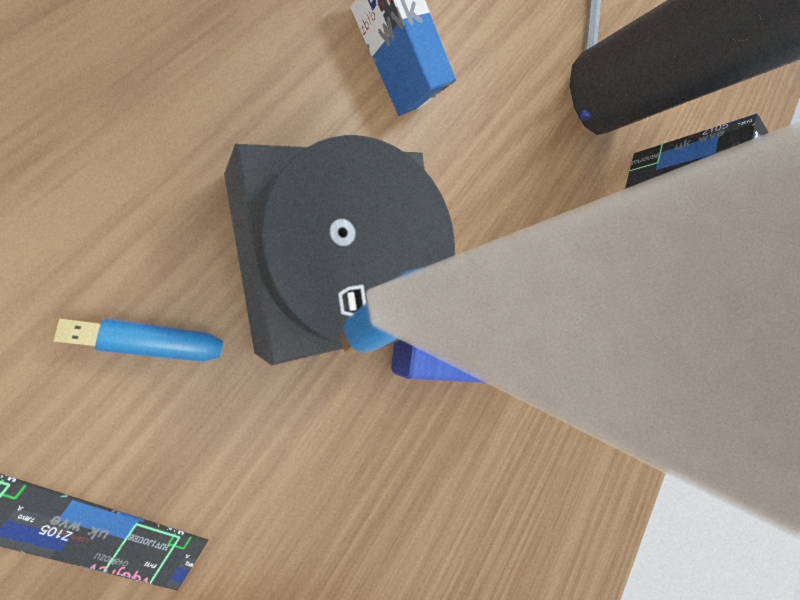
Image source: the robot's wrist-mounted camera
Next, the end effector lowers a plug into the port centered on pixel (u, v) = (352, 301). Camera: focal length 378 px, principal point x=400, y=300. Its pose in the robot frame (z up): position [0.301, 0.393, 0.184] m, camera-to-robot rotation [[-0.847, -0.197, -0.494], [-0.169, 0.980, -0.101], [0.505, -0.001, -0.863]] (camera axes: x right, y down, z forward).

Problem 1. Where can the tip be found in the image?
x=351, y=341

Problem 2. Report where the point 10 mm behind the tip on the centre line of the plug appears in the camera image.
x=362, y=333

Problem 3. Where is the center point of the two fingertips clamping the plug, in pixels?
x=410, y=298

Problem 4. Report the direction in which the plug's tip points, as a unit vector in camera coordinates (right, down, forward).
[-0.45, 0.32, 0.84]

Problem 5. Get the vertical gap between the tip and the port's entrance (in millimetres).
13.8 mm

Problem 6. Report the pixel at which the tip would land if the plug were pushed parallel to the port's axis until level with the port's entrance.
x=336, y=337

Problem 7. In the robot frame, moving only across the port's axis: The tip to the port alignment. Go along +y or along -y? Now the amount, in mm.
-y, 14.1 mm

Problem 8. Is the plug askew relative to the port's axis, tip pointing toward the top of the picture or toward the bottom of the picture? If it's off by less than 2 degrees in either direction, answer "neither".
Down

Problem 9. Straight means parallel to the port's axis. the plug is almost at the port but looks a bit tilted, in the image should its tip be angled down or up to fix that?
its tip should be angled up.

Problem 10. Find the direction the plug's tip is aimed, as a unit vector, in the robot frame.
[-0.10, 0.30, -0.95]

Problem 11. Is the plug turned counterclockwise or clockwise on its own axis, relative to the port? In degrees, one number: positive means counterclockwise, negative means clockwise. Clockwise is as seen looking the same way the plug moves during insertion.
+1.8

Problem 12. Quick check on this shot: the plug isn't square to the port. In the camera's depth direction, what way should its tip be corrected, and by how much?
Toward the camera, 4.5°

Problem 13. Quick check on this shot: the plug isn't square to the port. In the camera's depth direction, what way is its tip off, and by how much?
Away from the camera, 4.5°

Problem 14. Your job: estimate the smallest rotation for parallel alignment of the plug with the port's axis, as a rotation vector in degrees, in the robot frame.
[-18, -6, 0]

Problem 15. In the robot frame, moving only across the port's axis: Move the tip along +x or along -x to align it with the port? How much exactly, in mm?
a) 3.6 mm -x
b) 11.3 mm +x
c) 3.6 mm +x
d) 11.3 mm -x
a

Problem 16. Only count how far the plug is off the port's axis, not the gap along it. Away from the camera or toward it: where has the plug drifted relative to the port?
Toward it

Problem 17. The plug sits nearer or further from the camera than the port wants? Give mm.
Nearer, 4.6 mm.

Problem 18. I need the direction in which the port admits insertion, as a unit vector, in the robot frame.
[0.00, 0.00, -1.00]

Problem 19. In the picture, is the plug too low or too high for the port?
It's too low in the picture.

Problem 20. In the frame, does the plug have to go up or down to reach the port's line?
It has to go up in the frame.
